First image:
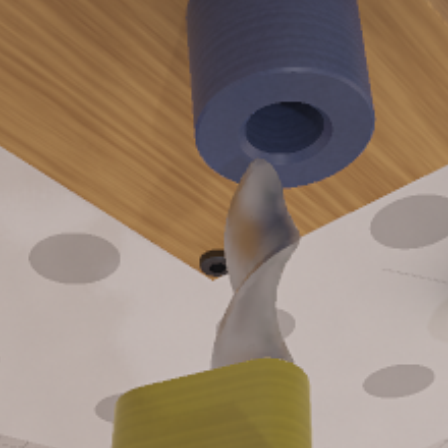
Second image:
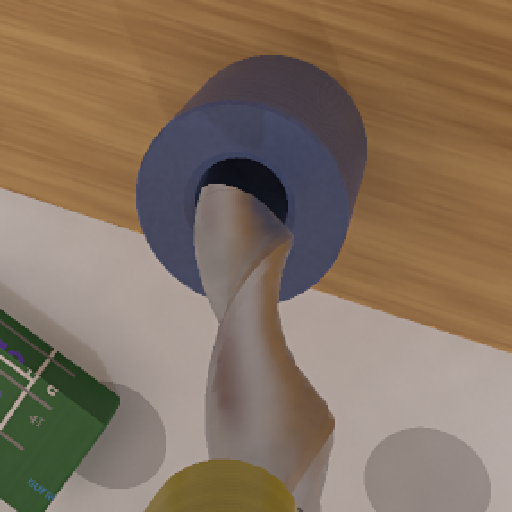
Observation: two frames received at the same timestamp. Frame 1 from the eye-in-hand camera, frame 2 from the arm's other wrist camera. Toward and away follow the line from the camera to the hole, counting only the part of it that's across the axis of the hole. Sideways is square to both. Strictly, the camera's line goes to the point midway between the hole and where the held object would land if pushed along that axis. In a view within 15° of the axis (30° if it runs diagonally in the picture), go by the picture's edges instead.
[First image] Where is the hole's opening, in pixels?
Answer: (285, 134)
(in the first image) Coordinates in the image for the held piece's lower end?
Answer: (266, 188)
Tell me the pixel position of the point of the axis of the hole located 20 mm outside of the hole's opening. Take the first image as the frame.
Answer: (299, 262)
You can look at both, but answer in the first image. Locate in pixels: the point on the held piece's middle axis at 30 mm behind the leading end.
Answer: (255, 345)
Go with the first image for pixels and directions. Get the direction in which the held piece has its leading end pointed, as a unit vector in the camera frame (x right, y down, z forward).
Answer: [0.05, -0.75, 0.66]
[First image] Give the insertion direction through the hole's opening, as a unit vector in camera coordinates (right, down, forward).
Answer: [-0.08, -0.91, 0.40]
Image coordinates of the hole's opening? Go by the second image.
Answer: (239, 206)
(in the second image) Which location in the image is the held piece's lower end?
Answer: (239, 211)
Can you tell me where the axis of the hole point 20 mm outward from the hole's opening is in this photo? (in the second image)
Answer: (190, 291)
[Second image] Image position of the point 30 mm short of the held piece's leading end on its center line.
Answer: (270, 431)
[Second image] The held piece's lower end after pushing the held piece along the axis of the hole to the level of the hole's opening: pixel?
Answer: (255, 183)
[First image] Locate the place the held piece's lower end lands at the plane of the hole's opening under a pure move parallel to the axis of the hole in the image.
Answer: (261, 141)
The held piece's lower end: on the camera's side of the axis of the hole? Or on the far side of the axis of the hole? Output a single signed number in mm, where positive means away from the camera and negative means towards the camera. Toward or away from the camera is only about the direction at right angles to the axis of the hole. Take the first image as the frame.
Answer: 0.7
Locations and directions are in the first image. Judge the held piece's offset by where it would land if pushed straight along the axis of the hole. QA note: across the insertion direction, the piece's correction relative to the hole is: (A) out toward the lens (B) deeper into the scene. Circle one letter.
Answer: A
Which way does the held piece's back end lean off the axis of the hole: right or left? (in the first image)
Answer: Left
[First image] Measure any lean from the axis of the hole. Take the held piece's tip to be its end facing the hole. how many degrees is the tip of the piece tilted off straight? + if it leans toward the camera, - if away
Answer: -18°
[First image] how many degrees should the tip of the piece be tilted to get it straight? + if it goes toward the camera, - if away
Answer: +18°
